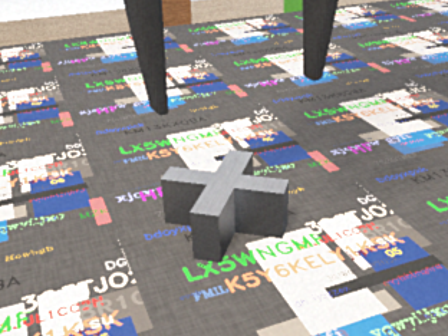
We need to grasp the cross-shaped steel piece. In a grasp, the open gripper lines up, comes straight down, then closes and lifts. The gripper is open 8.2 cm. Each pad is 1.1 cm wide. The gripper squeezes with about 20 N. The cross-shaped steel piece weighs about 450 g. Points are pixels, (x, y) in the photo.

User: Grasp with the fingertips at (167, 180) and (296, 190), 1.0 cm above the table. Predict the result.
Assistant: It's held firmly, and lifts cleanly.
